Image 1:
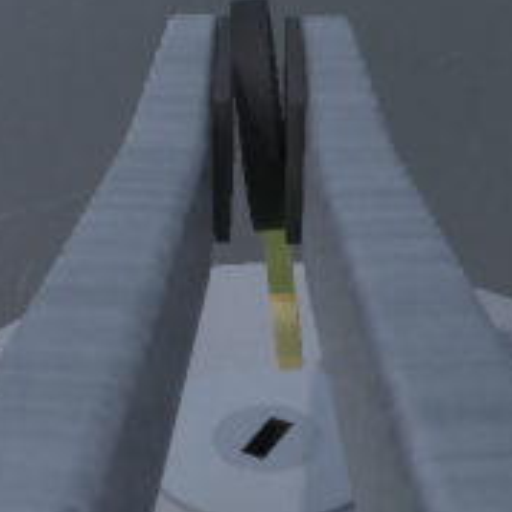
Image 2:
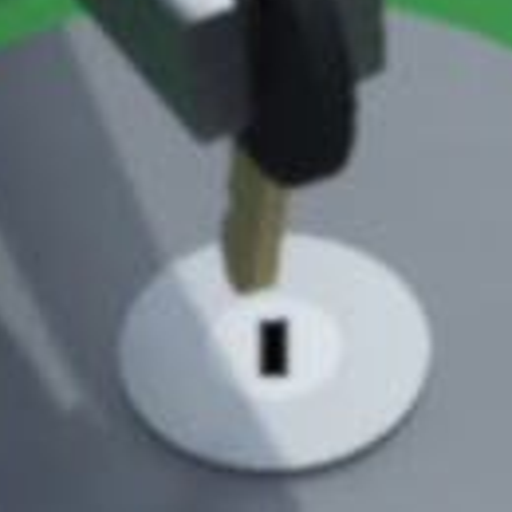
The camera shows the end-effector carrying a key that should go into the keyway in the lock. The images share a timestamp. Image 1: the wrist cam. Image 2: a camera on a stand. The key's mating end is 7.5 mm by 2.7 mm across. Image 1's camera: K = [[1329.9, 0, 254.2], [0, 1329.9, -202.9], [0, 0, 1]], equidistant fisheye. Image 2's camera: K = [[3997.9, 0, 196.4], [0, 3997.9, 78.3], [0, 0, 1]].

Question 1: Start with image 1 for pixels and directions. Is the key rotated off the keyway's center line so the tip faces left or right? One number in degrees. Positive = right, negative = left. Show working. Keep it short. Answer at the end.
Tip at (291, 364)
30 mm back along its center line: (263, 134)
If it were straight, that would be at (290, 139)
The difference has a component of 27.1 px left
At about 9.23 px/mm, that's 27.1 / 9.23 = 2.9 mm
Its tail end leans asin(2.9 / 30) = 6° that way, so its tip points right
Answer: 6
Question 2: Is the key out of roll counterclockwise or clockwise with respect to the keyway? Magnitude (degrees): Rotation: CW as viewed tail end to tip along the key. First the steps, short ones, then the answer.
Across its tip, its midline runs from (280, 365) to (303, 363)
Matched to the keyway, that would run from (281, 362) to (301, 366)
So it's rolled about 28° counterclockwise
Answer: 28° counterclockwise
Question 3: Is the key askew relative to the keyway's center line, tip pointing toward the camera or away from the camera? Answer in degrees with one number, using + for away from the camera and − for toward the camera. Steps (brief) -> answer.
If it were straight, the key would be seen about 54° from end-on
It's seen about 58° from end-on
Its tail end leans 58 - 54 = 4° away from the camera, so its tip points toward the camera
Answer: -4
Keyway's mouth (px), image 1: (267, 437)
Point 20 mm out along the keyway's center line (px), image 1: (265, 303)
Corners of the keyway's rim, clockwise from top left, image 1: (271, 416), (294, 423), (263, 459), (239, 452)
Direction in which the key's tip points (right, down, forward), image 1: [0.11, 0.99, 0.13]
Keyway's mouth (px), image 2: (273, 348)
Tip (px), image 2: (244, 284)
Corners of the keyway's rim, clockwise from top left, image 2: (258, 318), (289, 318), (289, 378), (257, 379)
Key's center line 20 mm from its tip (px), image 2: (261, 142)
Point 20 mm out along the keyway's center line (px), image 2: (267, 210)
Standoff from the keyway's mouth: 11.2 mm
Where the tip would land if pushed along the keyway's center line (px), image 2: (248, 359)
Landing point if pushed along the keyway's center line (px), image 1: (291, 437)
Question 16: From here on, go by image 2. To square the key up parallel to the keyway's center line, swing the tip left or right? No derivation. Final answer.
Right
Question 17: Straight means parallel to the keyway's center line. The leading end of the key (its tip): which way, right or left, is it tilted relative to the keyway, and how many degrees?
Left, 7°
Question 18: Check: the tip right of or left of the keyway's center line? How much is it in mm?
2.6 mm left
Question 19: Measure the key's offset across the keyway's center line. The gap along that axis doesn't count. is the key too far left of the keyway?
yes
